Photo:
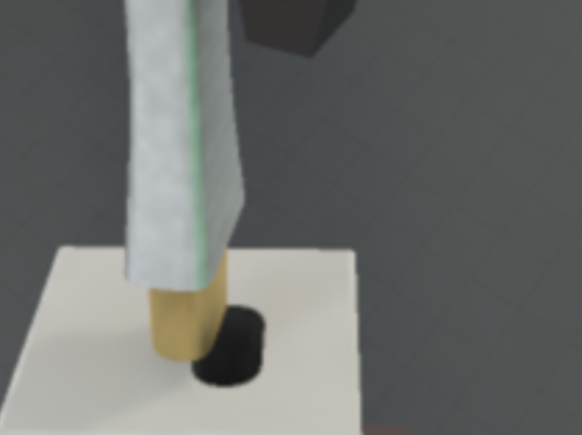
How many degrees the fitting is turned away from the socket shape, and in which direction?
8° clockwise
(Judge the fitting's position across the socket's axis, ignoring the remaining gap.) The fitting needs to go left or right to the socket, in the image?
Right
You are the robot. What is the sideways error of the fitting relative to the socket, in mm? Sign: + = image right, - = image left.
-2.8 mm
